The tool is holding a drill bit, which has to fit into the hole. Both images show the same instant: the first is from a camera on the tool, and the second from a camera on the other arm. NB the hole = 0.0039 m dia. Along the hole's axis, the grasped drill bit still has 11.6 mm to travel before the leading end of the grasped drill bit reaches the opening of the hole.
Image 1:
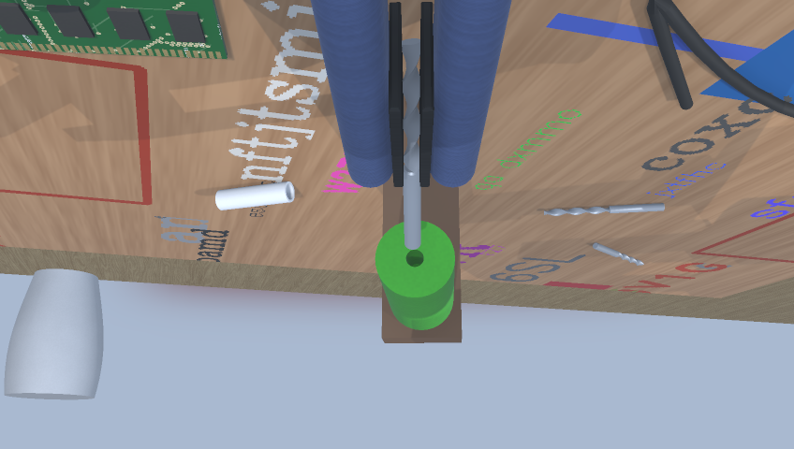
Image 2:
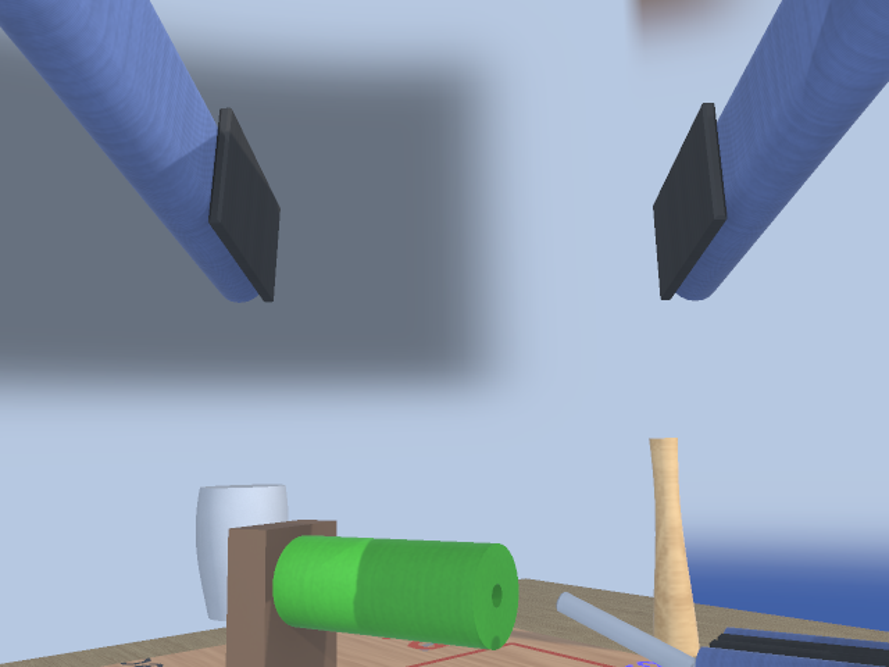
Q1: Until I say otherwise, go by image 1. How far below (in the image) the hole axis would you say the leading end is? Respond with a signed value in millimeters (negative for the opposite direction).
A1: 0.1
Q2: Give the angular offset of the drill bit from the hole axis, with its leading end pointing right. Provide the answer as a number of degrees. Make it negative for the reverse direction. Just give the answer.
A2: -2
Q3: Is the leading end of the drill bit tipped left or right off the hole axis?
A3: Left
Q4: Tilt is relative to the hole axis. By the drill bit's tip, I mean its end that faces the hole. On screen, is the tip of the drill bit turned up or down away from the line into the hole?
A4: down
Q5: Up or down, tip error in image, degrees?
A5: Down 22°
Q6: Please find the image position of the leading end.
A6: (412, 244)
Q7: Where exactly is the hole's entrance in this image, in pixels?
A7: (414, 258)
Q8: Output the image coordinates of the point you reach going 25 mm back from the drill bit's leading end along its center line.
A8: (411, 158)
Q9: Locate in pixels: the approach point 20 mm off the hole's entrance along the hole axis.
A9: (410, 231)
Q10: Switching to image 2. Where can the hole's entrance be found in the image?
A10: (497, 595)
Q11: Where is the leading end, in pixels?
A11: (560, 600)
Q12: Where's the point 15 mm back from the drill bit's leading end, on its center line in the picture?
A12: (645, 644)
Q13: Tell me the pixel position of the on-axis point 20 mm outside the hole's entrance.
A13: (609, 604)
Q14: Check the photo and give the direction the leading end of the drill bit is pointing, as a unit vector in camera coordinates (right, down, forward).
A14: [-0.79, -0.28, 0.55]
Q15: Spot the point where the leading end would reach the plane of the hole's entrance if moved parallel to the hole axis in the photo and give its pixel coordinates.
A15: (497, 595)
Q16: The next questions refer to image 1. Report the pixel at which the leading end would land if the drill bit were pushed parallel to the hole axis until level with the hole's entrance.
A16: (415, 258)
